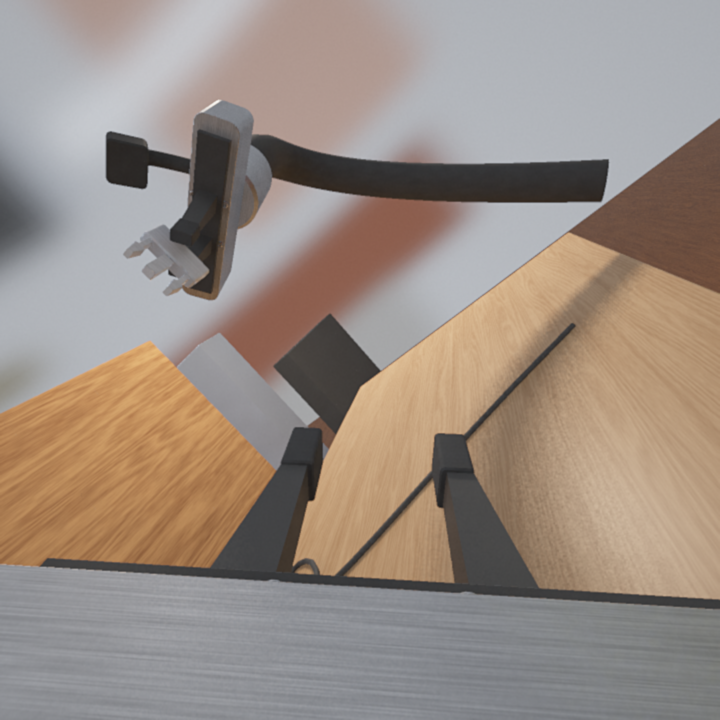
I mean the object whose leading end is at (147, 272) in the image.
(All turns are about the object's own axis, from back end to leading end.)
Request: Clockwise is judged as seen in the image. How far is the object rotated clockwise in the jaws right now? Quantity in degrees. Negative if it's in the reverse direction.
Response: 29

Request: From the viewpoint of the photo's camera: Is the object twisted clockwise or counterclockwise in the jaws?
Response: Clockwise
